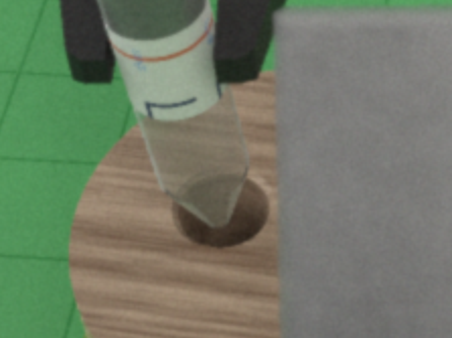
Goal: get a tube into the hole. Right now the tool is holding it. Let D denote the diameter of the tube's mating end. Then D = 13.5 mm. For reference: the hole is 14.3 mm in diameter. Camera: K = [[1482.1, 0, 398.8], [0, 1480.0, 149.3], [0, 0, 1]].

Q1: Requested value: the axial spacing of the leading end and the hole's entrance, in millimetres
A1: 4.3 mm

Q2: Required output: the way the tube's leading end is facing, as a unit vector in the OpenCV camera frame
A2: [0.09, 0.65, 0.75]

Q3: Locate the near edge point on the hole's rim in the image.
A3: (229, 243)

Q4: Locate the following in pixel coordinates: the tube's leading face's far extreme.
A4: (217, 210)

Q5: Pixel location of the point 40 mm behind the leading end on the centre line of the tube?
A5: (162, 29)

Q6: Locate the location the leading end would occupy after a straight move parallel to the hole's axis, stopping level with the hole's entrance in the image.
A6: (221, 235)

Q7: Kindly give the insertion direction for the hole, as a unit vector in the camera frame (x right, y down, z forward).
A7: [0.00, 0.62, 0.78]

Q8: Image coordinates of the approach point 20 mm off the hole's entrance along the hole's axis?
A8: (210, 124)

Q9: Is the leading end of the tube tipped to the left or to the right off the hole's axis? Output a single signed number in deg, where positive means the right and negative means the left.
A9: 5

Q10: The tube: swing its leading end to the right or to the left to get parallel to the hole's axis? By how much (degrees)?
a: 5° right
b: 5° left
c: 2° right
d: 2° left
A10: b

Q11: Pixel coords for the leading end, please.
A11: (218, 219)

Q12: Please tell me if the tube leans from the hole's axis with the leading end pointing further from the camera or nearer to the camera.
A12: nearer

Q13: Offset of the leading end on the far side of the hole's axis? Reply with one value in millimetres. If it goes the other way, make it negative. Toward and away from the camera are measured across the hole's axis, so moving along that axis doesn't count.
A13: -5.4

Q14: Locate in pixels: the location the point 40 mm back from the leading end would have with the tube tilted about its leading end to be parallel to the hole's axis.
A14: (189, 38)
